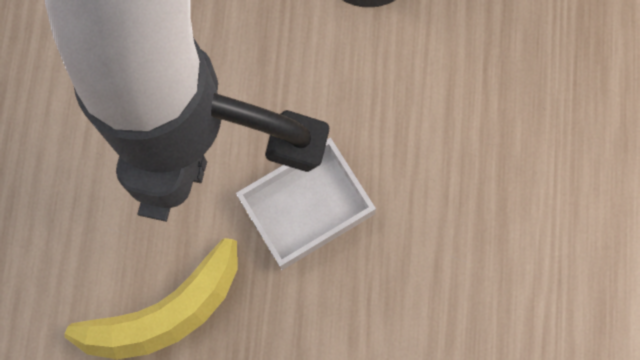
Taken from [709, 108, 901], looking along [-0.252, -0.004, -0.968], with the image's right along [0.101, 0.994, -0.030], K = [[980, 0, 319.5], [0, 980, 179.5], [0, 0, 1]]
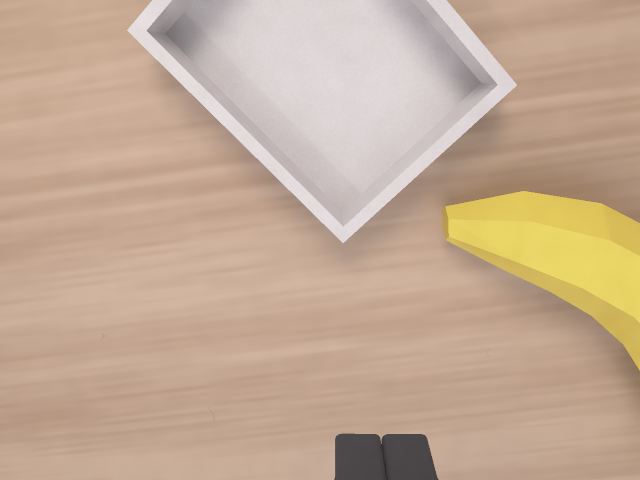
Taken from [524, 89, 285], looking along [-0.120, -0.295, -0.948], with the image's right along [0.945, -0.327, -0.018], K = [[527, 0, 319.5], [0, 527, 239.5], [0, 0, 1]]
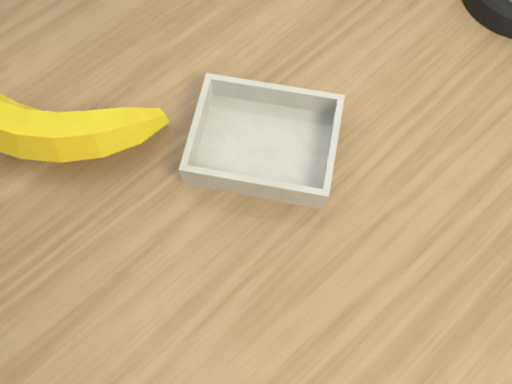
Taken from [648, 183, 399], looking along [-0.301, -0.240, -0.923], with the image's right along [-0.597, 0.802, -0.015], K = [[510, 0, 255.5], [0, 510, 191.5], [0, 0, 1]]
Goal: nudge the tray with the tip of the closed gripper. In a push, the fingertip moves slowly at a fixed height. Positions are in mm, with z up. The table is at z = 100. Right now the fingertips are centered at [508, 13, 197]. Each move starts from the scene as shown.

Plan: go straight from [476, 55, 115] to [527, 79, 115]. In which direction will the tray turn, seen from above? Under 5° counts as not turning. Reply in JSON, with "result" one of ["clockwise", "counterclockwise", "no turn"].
{"result": "counterclockwise"}

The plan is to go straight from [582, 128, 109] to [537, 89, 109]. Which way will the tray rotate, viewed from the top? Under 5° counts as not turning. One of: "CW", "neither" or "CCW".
CW

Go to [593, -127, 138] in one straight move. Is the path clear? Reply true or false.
true

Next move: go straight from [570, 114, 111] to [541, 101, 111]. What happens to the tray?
It slides along with almost no turn.

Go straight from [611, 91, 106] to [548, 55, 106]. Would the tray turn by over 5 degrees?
Yes.

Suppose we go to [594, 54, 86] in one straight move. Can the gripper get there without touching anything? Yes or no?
No

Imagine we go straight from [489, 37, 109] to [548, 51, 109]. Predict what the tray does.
It slides, and turns counterclockwise by about 40° (seen from above).

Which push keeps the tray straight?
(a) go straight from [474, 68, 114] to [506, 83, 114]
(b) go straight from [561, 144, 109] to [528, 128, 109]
(a)

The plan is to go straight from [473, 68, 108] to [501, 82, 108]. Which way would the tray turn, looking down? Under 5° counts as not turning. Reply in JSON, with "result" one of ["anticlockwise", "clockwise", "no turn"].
{"result": "no turn"}

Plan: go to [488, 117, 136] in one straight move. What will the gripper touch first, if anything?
Nothing

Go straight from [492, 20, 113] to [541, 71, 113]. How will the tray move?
It slides, and turns counterclockwise by about 35° (seen from above).

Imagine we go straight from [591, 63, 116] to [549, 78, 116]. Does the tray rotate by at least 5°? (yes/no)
yes

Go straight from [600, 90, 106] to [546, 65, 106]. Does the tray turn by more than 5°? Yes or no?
Yes

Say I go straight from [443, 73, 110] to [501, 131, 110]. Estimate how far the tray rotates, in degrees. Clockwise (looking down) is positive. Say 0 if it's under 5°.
37
